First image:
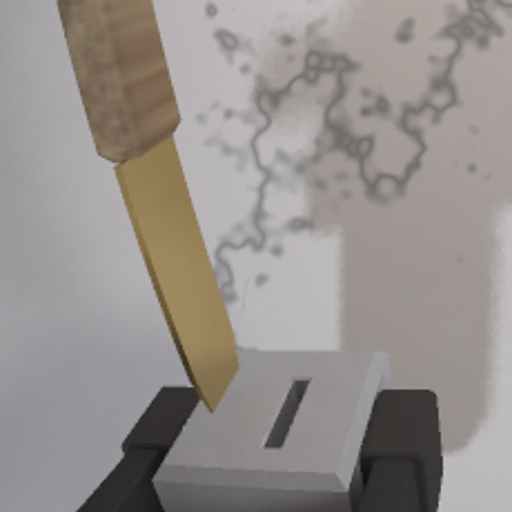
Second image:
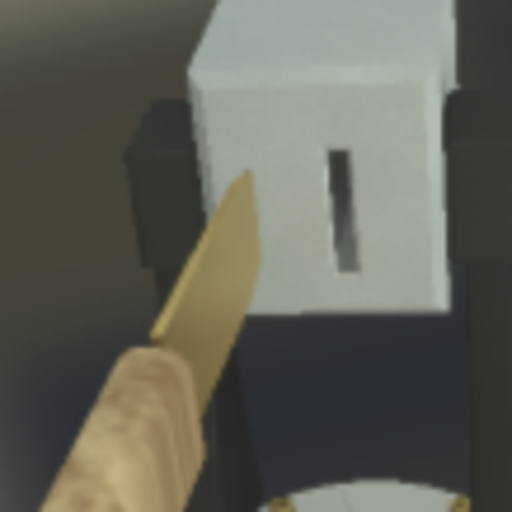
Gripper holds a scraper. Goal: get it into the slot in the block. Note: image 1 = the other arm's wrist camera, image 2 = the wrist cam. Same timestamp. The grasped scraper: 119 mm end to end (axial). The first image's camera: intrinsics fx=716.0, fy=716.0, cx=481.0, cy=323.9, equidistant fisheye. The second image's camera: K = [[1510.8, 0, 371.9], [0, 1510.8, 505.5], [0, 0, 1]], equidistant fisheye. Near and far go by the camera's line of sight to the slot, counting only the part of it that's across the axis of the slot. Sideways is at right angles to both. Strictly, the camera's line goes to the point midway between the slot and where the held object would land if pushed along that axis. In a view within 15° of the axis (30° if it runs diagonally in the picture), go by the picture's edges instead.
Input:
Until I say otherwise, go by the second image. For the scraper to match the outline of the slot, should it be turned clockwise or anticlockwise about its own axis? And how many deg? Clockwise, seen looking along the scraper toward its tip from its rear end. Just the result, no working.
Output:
0.0 deg
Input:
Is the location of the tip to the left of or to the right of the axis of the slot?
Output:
left
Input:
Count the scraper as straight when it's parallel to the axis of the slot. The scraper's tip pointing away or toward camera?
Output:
toward
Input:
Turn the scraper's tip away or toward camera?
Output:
away
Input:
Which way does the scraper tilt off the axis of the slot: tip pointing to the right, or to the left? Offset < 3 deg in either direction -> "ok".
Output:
right
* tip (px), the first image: (225, 389)
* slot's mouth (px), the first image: (287, 410)
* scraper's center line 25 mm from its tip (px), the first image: (180, 263)
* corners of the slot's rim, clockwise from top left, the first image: (293, 379), (309, 379), (280, 446), (262, 446)
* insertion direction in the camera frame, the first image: [0.04, 0.86, 0.50]
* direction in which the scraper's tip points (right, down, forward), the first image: [0.14, 0.86, 0.49]
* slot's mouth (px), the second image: (342, 213)
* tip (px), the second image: (254, 214)
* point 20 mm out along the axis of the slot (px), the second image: (329, 286)
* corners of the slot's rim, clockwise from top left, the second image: (325, 151), (349, 151), (358, 273), (336, 273)
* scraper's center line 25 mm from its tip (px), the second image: (209, 309)
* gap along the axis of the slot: 0.0031 m
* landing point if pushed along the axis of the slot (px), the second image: (257, 204)
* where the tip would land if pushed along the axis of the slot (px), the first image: (229, 402)
